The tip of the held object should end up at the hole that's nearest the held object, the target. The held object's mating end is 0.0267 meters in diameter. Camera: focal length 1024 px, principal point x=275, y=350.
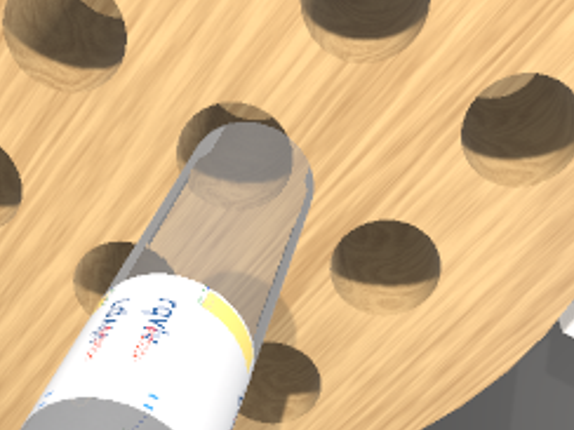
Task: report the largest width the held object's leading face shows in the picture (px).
115
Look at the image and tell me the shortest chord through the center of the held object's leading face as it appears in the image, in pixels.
102
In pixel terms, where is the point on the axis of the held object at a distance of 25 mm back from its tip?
x=225, y=235
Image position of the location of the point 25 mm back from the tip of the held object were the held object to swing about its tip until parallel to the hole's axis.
x=240, y=237
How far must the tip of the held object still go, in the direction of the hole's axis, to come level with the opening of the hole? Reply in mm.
26.4 mm
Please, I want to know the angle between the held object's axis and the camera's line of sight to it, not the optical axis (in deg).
27
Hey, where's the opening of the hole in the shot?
x=234, y=158
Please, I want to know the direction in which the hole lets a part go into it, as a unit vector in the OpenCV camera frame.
[0.07, -0.57, 0.82]
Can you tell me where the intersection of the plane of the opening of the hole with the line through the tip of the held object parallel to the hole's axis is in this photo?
x=261, y=131
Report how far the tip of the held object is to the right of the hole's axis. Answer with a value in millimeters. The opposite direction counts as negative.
+4.8
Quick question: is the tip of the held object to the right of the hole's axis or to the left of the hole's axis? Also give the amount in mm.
4.8 mm right
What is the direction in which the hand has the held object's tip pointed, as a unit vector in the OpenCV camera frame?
[0.18, -0.55, 0.81]
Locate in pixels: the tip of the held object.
x=251, y=180
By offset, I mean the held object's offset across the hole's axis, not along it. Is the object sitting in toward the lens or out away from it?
in
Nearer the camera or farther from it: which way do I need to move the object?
Farther from it.
